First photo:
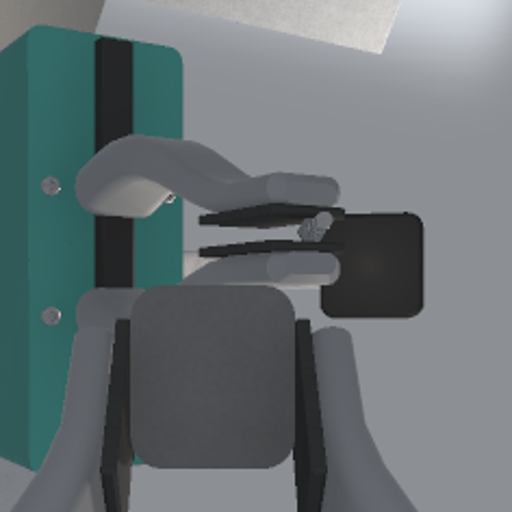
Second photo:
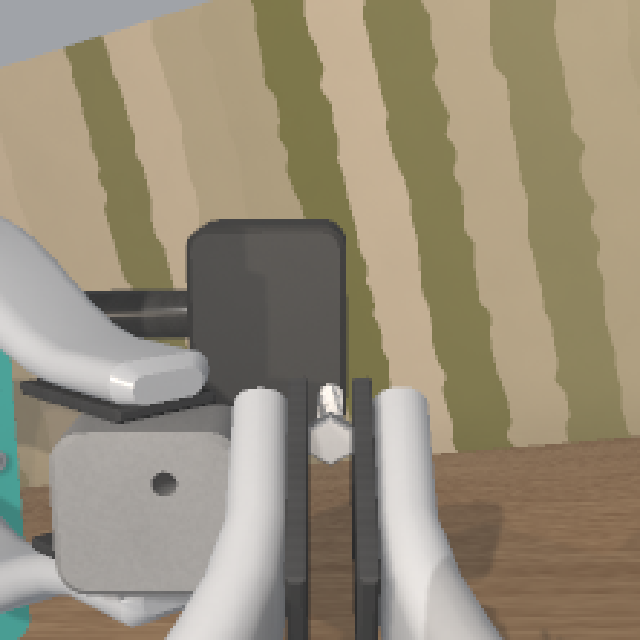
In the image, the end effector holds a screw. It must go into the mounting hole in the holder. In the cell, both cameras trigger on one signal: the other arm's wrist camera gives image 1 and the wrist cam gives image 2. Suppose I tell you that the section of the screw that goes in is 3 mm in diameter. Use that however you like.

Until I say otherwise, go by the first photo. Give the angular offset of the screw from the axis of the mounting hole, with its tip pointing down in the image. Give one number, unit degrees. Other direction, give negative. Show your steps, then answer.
Tip at (324, 219)
20 mm back along its center line: (311, 231)
If it were straight, that would be at (311, 230)
The difference has a component of 1.0 px down in the image
At about 5.16 px/mm, that's 1.0 / 5.16 = 0.2 mm
Its back end leans asin(0.2 / 20) = 1° that way, so its tip points up in the image
=> -1
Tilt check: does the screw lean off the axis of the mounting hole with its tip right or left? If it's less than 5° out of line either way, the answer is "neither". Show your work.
Tip at (324, 219)
20 mm back along its center line: (311, 231)
If it were straight, that would be at (311, 230)
The difference has a component of 0.5 px right
At about 5.17 px/mm, that's 0.5 / 5.17 = 0.1 mm
Its back end leans asin(0.1 / 20) = 0° that way
=> neither
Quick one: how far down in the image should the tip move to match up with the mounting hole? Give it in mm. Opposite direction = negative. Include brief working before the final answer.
Tip at (324, 219), mounting hole at (241, 353)
Gap along the axis ≈ 10.6 mm
Pushed straight in, it lands at (333, 213)
Its miss has a component of 140.2 px up in the image
Scale that way ≈ 6.24 px/mm
Offset = 140.2 / 6.24 = 22.5 mm
=> 22.5
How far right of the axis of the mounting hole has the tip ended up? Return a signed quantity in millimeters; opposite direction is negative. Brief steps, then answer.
Tip at (324, 219), mounting hole at (241, 353)
Gap along the axis ≈ 10.6 mm
Pushed straight in, it lands at (333, 213)
Its miss has a component of 90.9 px right
Scale that way ≈ 6.26 px/mm
Offset = 90.9 / 6.26 = 14.5 mm
=> 14.5
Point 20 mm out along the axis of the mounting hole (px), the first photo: (237, 348)
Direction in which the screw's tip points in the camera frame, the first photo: [0.00, 0.02, -1.00]
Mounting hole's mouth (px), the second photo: (164, 484)
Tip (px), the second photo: (330, 395)
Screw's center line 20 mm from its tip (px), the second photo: (330, 437)
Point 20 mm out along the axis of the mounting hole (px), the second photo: (142, 534)
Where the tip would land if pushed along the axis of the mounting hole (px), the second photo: (330, 377)
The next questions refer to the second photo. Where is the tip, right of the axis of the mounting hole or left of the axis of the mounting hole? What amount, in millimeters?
Right, 18.2 mm
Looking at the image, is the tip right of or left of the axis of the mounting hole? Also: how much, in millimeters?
Right, 18.2 mm
